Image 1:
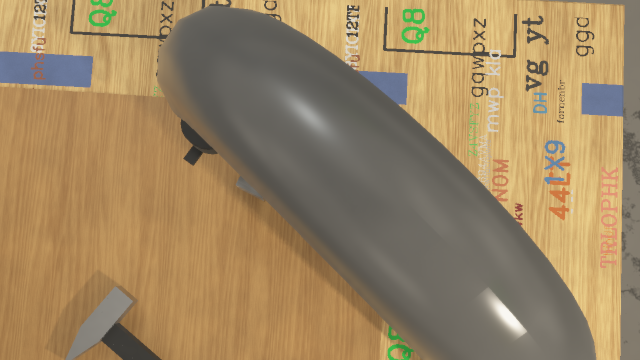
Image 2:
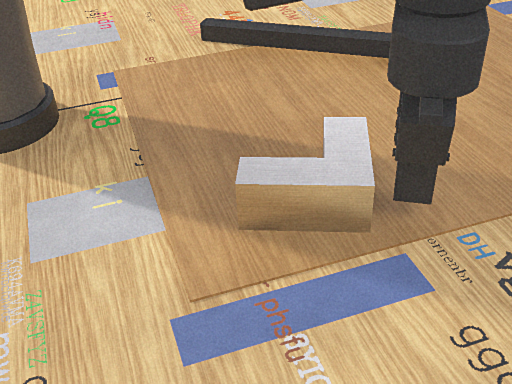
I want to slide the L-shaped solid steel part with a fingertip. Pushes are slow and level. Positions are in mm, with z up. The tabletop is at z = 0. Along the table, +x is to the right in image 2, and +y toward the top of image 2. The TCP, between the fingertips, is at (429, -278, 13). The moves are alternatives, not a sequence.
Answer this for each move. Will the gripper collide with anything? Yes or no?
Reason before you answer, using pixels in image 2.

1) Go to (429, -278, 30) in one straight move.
Path of the gripper's tip: (412, 194) to (415, 171)
Height above the table: 13 mm to 30 mm
Nothing is in the way.
Answer: No

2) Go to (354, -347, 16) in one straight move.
Path of the gripper's tip: (412, 194) to (290, 277)
Height above the table: 13 mm to 16 mm
After 21 mm, a finger hits the L-shaped solid steel part at (374, 186).
Answer: Yes

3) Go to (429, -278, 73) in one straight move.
Path of the gripper's tip: (412, 194) to (425, 104)
Height above the table: 13 mm to 73 mm
Nothing is in the way.
Answer: No
